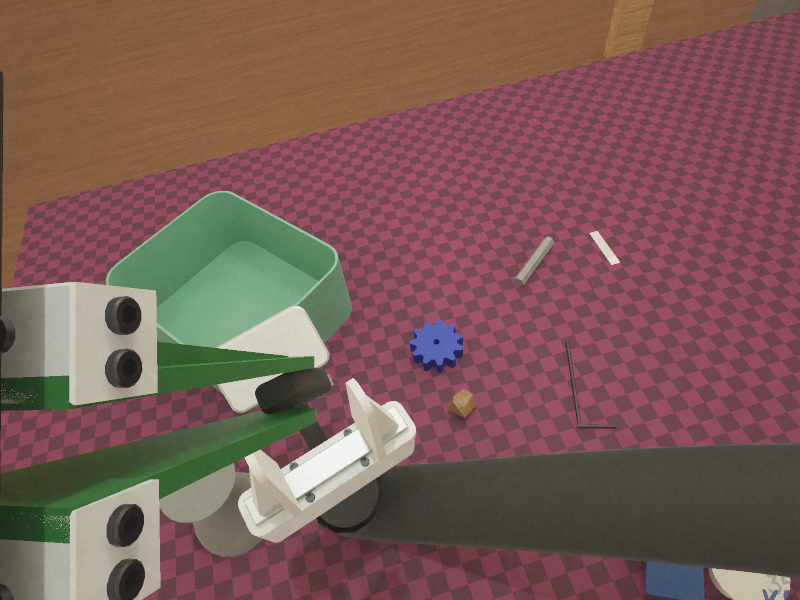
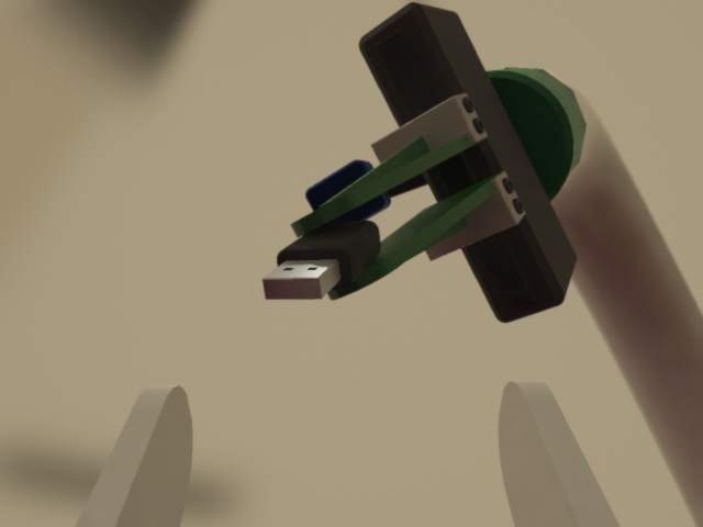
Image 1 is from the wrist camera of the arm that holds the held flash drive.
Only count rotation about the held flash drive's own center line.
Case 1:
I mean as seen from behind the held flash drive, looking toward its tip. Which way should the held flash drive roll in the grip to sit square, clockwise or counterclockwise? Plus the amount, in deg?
clockwise, 23°
